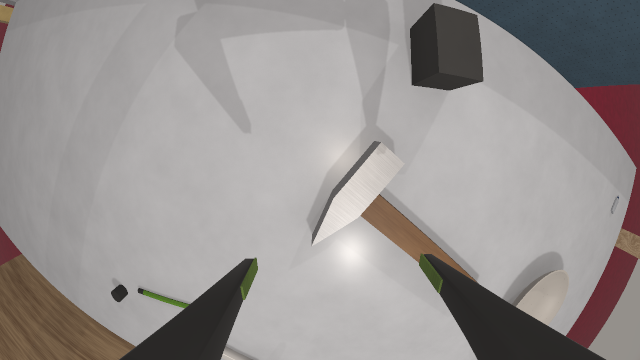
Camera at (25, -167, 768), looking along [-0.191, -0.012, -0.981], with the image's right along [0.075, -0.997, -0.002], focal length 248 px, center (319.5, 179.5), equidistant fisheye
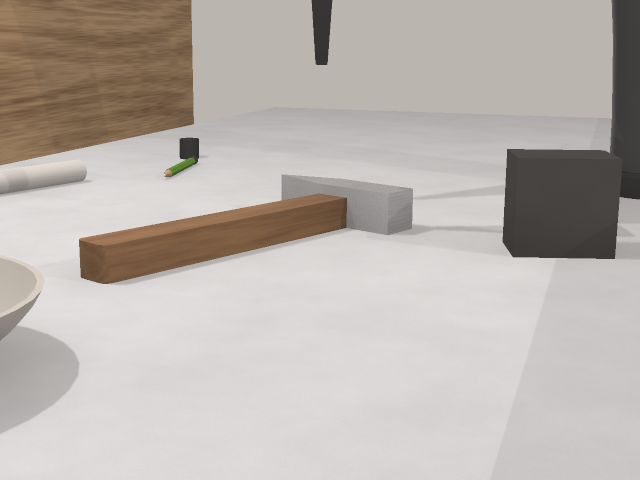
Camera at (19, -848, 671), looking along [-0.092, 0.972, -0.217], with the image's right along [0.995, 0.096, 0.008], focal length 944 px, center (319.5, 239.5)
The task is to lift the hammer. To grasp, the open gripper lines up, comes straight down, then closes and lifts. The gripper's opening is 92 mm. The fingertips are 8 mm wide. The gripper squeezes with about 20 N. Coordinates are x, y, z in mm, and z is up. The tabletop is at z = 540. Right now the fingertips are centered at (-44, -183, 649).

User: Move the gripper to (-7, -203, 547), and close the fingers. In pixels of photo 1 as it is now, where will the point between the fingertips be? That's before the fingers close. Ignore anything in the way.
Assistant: (357, 170)

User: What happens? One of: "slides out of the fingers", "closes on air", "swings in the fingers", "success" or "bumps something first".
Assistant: swings in the fingers

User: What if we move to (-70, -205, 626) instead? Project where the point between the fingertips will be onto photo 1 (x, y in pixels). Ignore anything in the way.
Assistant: (365, 280)

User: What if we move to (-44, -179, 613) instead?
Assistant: (330, 237)

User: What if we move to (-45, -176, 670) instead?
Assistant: (327, 286)

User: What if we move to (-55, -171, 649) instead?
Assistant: (316, 279)
